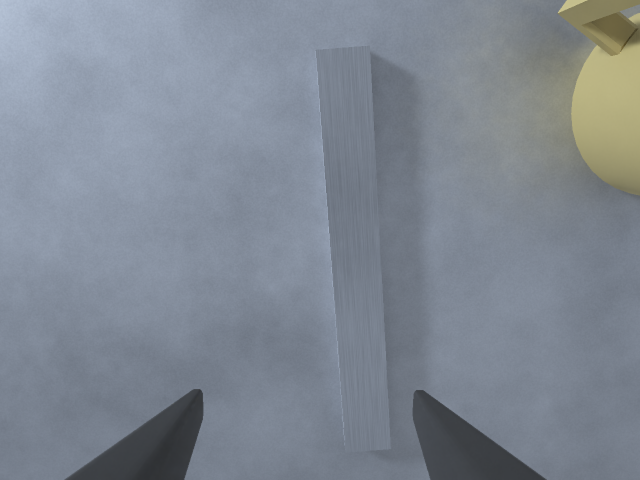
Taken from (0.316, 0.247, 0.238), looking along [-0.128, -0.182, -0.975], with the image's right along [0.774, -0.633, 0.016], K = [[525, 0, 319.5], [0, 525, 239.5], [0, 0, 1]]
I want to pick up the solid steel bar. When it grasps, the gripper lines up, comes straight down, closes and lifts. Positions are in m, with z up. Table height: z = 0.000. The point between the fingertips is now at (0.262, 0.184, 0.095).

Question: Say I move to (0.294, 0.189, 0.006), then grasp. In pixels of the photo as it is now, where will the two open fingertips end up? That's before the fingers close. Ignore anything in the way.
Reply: (285, 252) and (423, 253)

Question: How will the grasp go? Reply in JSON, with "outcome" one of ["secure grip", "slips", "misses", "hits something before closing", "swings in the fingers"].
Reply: {"outcome": "secure grip"}
